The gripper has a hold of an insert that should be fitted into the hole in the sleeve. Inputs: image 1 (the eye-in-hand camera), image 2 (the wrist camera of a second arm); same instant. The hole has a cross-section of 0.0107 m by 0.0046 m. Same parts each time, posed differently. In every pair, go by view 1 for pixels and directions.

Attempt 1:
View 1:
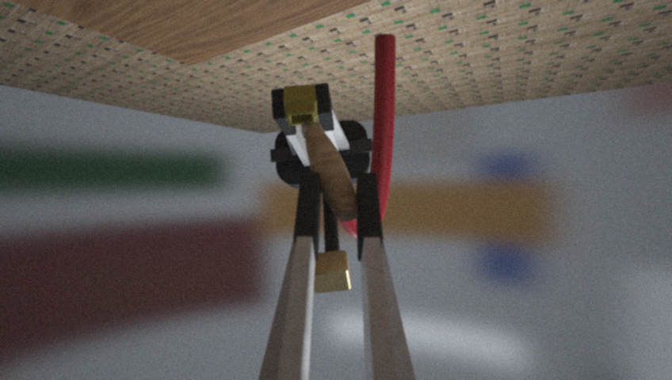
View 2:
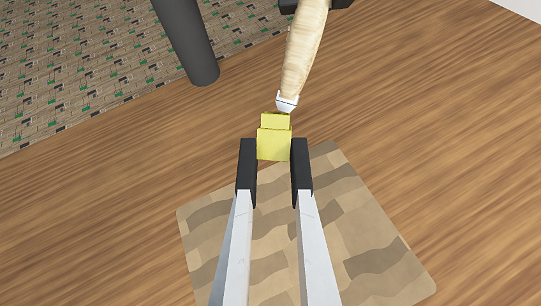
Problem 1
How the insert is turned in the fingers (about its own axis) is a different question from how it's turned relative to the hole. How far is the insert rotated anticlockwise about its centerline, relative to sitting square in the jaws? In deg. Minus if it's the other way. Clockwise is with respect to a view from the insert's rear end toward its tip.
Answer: -9
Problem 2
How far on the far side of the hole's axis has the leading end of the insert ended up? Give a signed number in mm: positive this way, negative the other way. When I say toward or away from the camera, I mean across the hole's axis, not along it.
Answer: 2
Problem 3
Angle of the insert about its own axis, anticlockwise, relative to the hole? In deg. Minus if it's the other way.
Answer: -9
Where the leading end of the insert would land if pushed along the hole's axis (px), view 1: (309, 122)
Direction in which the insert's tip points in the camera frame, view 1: [-0.29, -0.71, 0.64]

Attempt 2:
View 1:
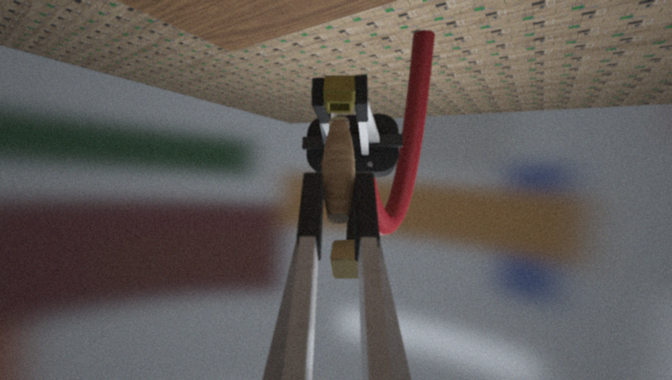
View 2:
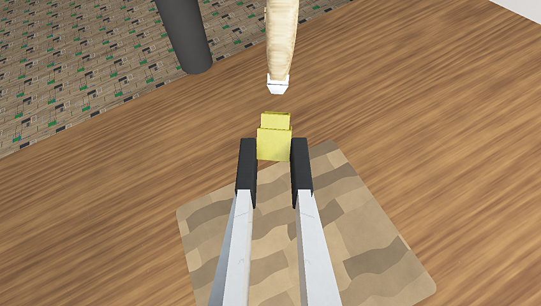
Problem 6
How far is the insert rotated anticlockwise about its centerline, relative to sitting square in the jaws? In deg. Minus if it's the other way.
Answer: 0
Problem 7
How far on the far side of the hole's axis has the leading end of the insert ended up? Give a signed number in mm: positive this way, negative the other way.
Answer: 0
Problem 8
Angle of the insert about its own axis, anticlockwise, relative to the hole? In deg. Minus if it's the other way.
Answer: 0
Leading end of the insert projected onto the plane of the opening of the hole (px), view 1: (339, 107)
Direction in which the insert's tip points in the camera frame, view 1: [0.02, -0.77, 0.63]

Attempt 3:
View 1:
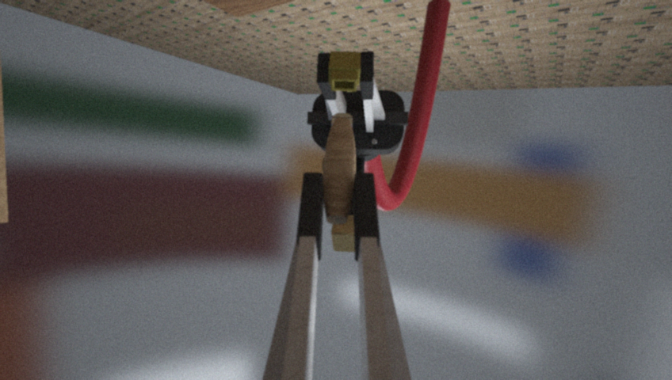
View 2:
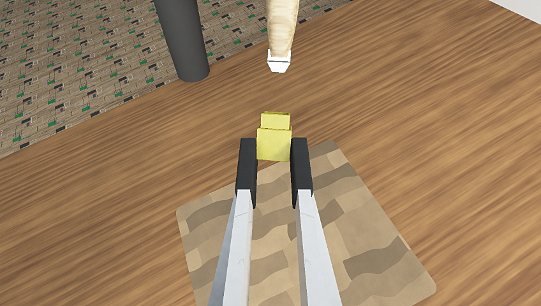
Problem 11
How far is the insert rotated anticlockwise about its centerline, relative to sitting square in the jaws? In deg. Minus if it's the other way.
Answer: 0
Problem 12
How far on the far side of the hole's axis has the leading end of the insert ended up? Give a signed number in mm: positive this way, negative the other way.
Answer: 3
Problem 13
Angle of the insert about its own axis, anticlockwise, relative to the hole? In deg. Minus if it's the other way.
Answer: 1
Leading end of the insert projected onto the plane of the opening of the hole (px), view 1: (343, 90)
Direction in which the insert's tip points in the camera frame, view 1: [0.06, -0.80, 0.59]

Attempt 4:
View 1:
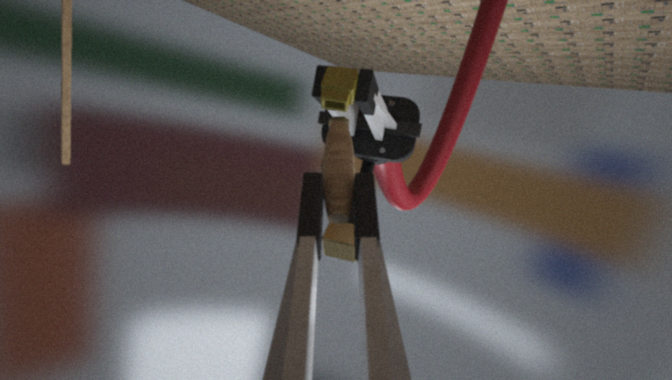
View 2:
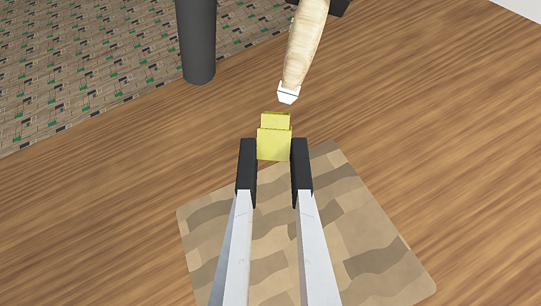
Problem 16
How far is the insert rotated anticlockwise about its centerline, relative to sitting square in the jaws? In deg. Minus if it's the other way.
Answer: 0
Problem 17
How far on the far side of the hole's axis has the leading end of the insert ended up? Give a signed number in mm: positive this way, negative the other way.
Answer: 2
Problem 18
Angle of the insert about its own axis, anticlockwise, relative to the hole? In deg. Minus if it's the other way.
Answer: 0
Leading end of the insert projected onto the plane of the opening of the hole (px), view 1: (341, 110)
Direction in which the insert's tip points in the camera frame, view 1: [0.02, -0.77, 0.63]
